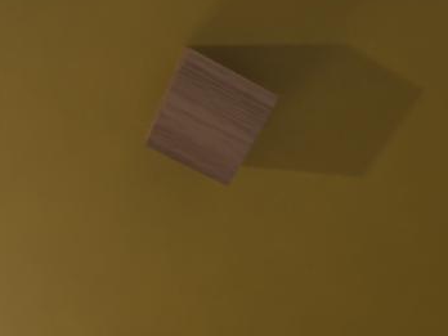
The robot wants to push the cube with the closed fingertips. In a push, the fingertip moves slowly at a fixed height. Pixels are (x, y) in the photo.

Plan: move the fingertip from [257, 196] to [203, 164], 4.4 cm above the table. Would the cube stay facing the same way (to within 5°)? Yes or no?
No
